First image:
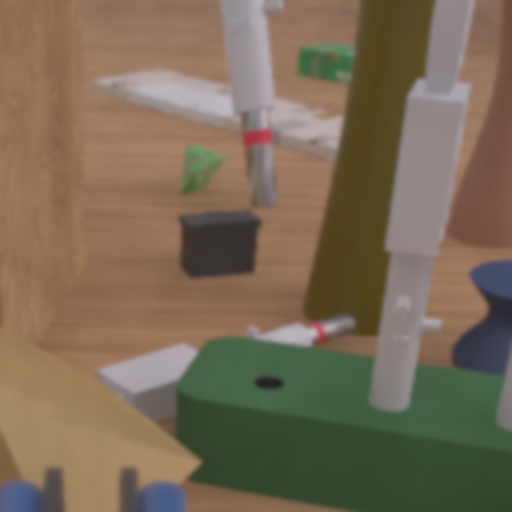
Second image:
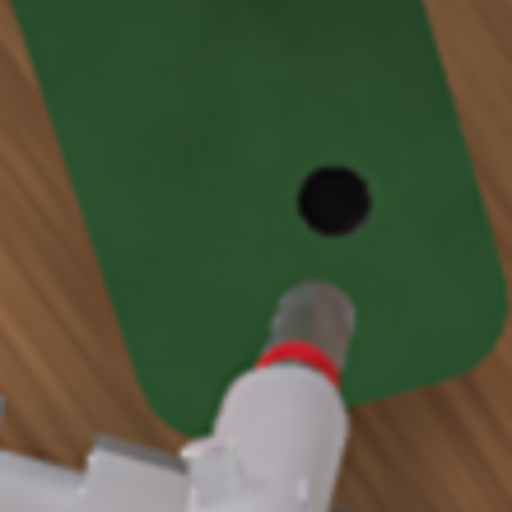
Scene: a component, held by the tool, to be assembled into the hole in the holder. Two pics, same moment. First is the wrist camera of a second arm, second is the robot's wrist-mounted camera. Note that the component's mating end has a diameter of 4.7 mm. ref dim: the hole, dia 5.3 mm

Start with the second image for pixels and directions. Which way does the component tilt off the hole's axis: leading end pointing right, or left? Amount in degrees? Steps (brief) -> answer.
Leading end at [318, 309]
20 mm back along its center line: [273, 457]
If it were straight, that would be at [343, 344]
The difference has a component of 65.7 px left
At about 18.7 px/mm, that's 65.7 / 18.7 = 3.5 mm
Its rear end leans asin(3.5 / 20) = 10° that way, so its leading end points right
Answer: 10 deg right

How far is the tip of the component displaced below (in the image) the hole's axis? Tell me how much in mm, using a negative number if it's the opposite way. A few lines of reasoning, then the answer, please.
Leading end at [318, 309], hole at [334, 201]
Gap along the axis ≈ 29.5 mm
Pushed straight in, it lands at [291, 273]
Its miss has a component of 72.6 px toward the bottom of the picture
Scale that way ≈ 13.1 px/mm
Offset = 72.6 / 13.1 = 5.5 mm
Answer: +5.5

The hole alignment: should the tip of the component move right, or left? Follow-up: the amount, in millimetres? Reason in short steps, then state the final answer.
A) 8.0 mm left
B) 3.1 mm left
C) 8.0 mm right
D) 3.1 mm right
Leading end at [318, 309], hole at [334, 201]
Gap along the axis ≈ 29.5 mm
Pushed straight in, it lands at [291, 273]
Its miss has a component of 41.9 px left
Scale that way ≈ 13.48 px/mm
Offset = 41.9 / 13.48 = 3.1 mm
Answer: D

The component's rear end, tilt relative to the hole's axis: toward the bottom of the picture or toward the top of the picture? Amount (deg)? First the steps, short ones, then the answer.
Leading end at [318, 309]
20 mm back along its center line: [273, 457]
If it were straight, that would be at [343, 344]
The difference has a component of 117.1 px toward the bottom of the picture
At about 18.22 px/mm, that's 117.1 / 18.22 = 6.4 mm
Its rear end leans asin(6.4 / 20) = 19° that way, so its leading end points toward the top of the picture
Answer: 19 deg down
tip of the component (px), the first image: [264, 207]
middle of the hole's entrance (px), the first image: [268, 382]
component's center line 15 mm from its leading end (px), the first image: [254, 113]
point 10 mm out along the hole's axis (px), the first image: [273, 330]
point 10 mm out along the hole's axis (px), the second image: [345, 207]
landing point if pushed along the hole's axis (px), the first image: [251, 368]

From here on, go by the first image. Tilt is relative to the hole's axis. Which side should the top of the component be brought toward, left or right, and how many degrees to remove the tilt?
Right, 11°
